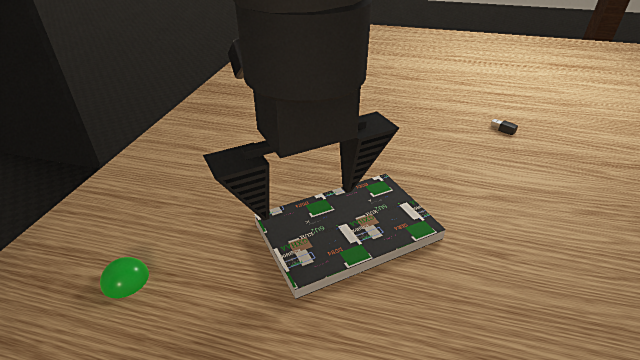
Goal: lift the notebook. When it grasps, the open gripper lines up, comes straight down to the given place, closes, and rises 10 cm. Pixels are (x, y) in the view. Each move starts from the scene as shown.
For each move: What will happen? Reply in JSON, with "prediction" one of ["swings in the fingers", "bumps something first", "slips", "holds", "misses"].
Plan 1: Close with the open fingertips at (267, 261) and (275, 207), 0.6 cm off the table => {"prediction": "slips"}
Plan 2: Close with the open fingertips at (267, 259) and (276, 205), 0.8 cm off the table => {"prediction": "slips"}
